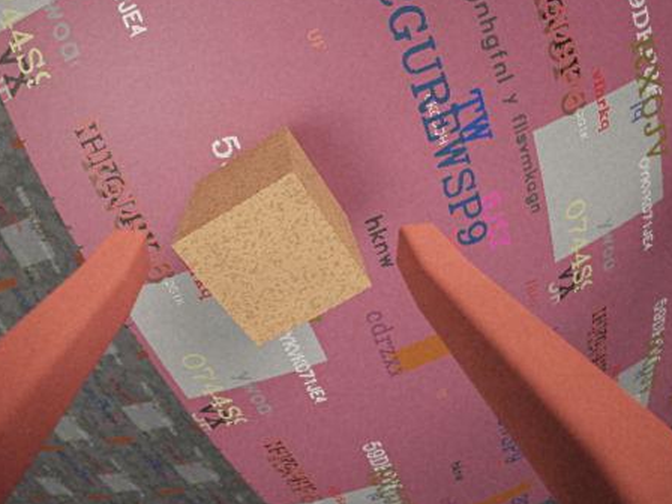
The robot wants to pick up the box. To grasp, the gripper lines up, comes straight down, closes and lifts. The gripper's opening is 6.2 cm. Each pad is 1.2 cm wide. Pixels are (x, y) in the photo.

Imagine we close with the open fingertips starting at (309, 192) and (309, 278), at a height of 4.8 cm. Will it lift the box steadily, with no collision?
No
